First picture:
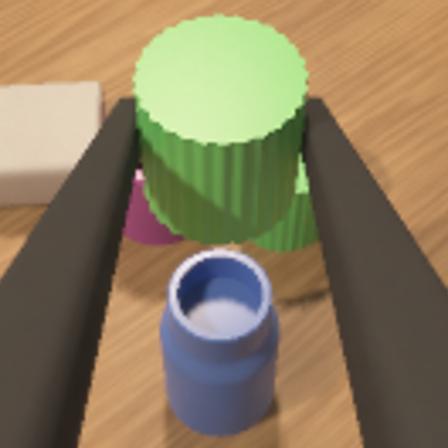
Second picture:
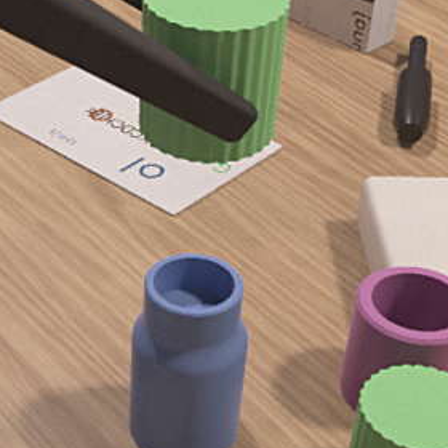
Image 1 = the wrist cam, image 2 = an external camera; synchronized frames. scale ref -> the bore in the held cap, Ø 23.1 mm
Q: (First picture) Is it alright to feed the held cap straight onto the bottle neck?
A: Yes. It's lined up and straight, so guide it straight on.
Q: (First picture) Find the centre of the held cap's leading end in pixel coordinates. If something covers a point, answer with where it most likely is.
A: (220, 180)
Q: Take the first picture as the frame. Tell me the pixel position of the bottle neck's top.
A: (219, 293)
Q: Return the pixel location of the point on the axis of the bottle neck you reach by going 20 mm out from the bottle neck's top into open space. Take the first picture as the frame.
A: (219, 241)
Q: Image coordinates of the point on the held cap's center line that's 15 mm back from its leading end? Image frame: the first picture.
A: (220, 126)
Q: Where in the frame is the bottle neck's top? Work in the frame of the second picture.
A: (194, 282)
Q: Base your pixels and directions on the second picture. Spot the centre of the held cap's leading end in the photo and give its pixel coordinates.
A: (206, 126)
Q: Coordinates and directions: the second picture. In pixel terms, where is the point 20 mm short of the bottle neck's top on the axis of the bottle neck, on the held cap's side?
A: (199, 207)
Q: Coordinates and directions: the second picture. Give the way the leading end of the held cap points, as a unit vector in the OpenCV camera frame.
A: [-0.02, 0.76, 0.65]
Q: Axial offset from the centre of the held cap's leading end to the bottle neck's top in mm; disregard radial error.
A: 39.6 mm
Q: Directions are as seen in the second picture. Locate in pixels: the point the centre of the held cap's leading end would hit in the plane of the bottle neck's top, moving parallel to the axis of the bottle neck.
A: (194, 282)
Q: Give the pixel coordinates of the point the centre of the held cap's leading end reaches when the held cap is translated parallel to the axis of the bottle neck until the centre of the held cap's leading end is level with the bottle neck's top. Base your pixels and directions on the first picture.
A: (220, 292)
